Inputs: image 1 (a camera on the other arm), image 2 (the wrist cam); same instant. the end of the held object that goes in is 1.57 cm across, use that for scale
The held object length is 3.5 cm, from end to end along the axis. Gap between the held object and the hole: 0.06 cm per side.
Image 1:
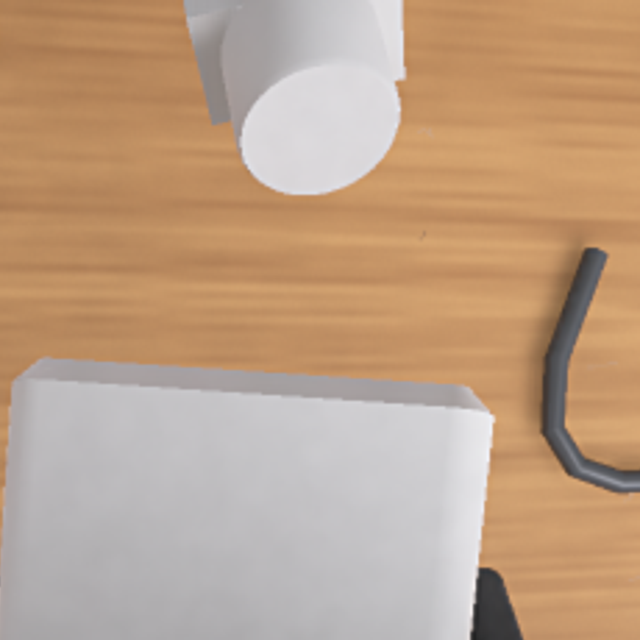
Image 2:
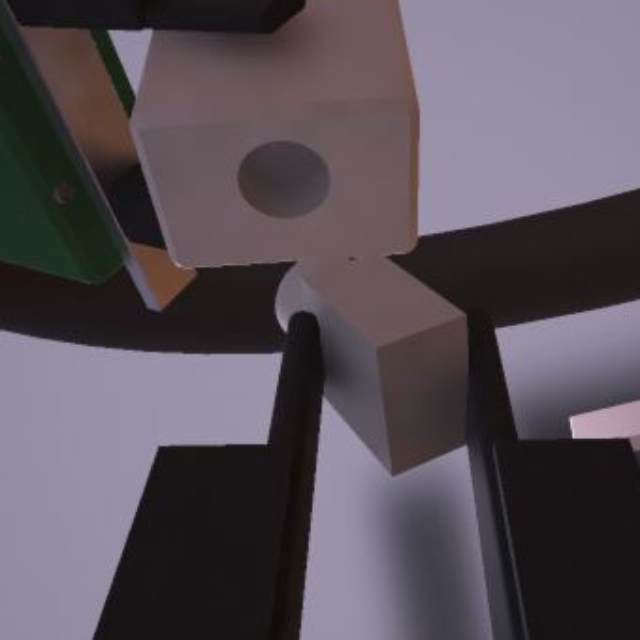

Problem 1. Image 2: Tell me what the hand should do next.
Tilt the held object's back end 22° left and 21° away from the camera, pivoting on its tip. Shift the held object 5.8 mm left and 2.7 mm towards the camera. Then guide it straight in.
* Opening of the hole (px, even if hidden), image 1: (250, 415)
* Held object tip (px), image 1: (319, 134)
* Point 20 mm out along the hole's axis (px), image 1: (270, 191)
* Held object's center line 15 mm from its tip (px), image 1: (293, 21)
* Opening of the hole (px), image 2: (284, 181)
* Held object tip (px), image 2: (319, 297)
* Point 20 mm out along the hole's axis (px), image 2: (283, 254)
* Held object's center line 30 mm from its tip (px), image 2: (410, 382)
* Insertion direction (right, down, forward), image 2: [-0.07, -0.77, 0.64]
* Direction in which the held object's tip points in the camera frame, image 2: [-0.46, -0.45, 0.76]
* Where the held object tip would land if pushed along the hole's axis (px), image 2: (316, 194)
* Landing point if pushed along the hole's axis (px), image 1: (292, 426)
